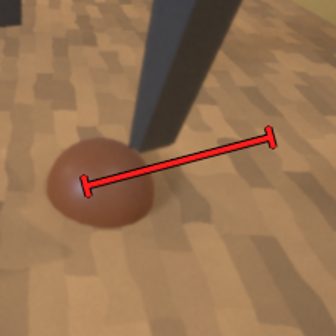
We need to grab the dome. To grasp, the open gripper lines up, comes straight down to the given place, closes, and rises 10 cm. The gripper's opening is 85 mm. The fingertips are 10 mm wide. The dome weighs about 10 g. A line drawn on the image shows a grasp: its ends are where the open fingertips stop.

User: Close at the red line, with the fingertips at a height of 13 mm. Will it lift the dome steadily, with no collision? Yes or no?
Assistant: No
